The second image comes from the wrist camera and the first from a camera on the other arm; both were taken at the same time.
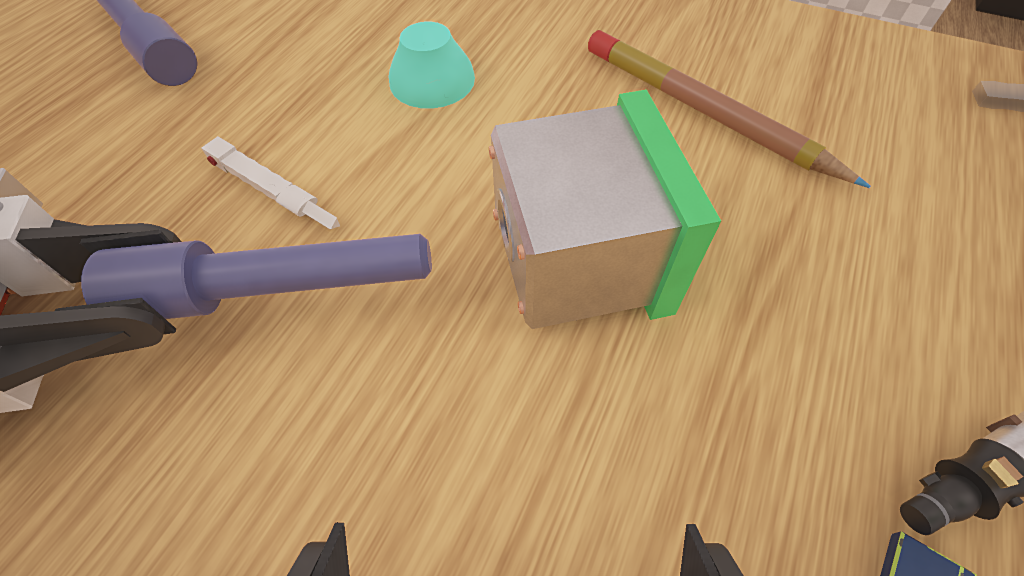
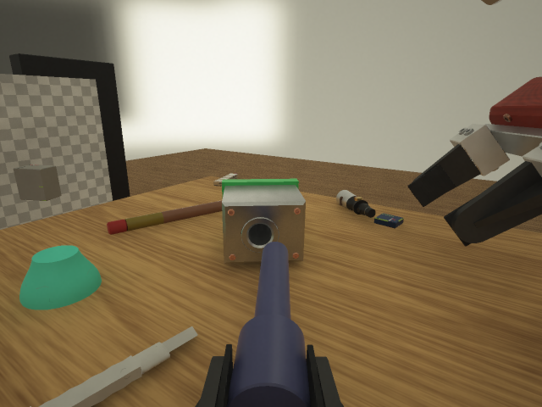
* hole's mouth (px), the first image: [503, 225]
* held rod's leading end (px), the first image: [429, 255]
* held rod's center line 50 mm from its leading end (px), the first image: [262, 272]
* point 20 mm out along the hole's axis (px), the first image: [440, 237]
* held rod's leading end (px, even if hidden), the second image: [275, 251]
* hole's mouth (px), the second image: [260, 235]
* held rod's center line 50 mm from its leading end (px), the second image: [272, 309]
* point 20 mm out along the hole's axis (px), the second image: [262, 249]
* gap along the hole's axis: 24.4 mm
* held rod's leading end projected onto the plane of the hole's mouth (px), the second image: [271, 233]
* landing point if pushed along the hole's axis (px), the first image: [508, 240]
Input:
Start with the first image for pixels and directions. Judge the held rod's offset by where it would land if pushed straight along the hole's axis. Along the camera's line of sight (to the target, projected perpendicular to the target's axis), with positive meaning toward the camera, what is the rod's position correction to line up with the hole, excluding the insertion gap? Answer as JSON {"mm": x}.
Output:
{"mm": -4.9}
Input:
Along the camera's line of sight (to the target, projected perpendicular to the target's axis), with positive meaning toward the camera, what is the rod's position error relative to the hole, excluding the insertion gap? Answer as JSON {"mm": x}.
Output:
{"mm": 4.9}
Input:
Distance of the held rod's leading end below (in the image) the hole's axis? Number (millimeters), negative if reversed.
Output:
4.9
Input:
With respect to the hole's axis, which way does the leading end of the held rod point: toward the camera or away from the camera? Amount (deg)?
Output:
toward, 4.6°
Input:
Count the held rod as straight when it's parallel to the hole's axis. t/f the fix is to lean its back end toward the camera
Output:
true
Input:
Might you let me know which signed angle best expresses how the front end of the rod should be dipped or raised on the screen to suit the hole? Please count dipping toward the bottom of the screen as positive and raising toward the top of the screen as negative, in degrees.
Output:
-4.9°
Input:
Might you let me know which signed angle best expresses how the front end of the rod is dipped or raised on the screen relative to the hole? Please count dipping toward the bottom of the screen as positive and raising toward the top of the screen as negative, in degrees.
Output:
+4.9°
